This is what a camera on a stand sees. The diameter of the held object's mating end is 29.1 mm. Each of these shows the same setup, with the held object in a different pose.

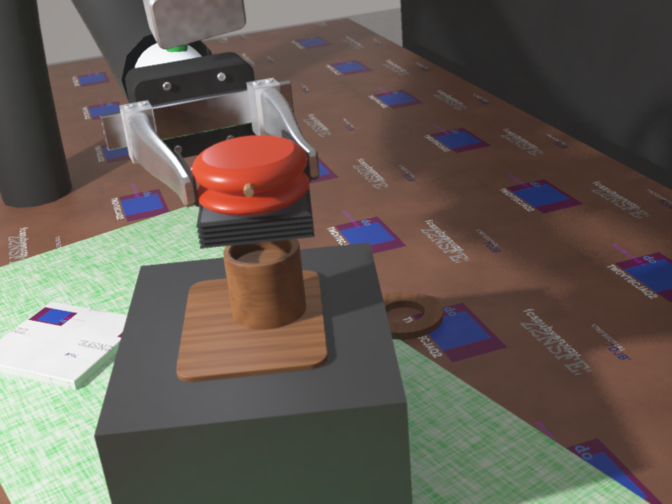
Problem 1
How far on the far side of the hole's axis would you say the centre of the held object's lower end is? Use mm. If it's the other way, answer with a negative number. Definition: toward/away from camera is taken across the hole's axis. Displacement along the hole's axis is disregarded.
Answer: 0

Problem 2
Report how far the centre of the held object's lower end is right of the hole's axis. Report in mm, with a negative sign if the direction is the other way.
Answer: 0
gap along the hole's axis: 5 mm

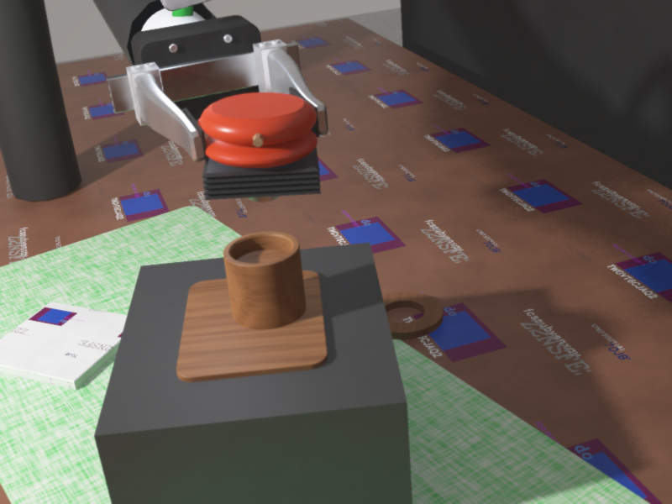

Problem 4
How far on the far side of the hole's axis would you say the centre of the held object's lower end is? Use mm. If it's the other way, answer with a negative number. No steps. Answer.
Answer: 6

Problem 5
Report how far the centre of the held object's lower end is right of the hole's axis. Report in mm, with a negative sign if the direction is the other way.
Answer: 5
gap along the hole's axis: 26 mm

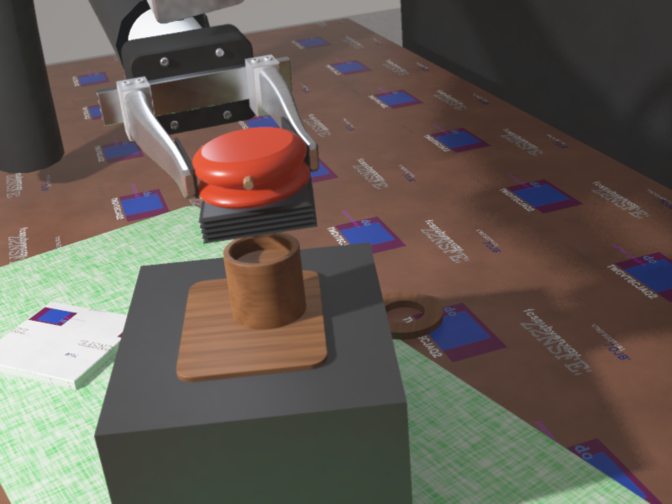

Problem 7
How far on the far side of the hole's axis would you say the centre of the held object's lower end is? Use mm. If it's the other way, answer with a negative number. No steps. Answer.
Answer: 1

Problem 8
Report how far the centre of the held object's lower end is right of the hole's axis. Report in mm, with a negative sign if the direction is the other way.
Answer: 3
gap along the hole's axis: 9 mm

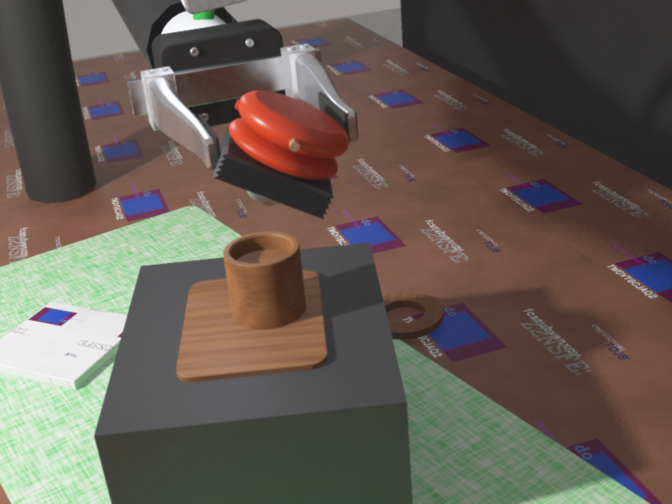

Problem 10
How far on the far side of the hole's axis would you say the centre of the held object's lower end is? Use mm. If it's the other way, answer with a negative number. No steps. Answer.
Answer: -4

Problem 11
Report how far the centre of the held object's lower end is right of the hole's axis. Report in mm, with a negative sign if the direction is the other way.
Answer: 4
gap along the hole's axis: 30 mm

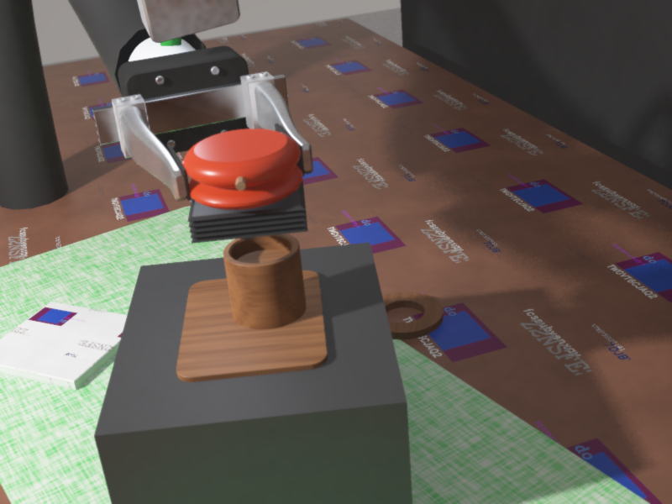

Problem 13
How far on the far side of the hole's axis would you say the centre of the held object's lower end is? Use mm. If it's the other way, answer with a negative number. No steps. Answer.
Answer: -4

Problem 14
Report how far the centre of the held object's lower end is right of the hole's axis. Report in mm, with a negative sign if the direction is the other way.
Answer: -3
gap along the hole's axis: 11 mm

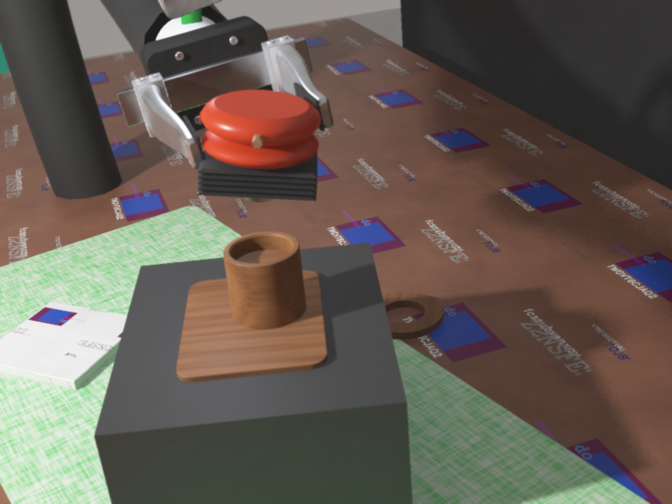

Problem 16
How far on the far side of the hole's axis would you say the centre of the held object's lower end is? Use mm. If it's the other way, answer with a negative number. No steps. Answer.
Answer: -2

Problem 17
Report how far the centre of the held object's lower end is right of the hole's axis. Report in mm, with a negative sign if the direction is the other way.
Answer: 2
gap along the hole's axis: 30 mm

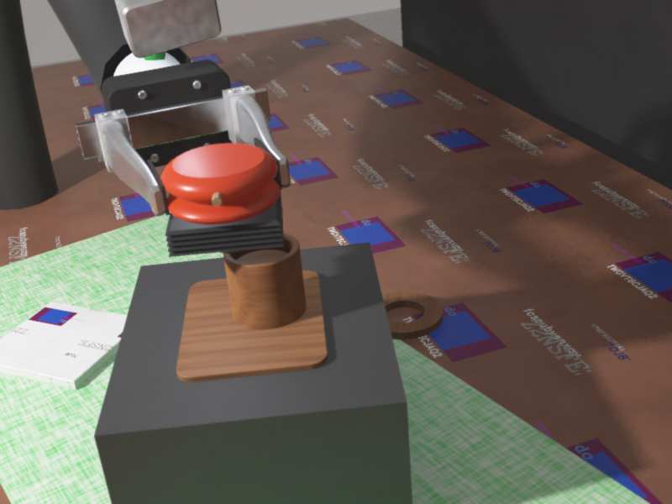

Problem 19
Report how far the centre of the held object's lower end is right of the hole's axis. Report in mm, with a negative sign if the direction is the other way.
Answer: -16
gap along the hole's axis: 3 mm
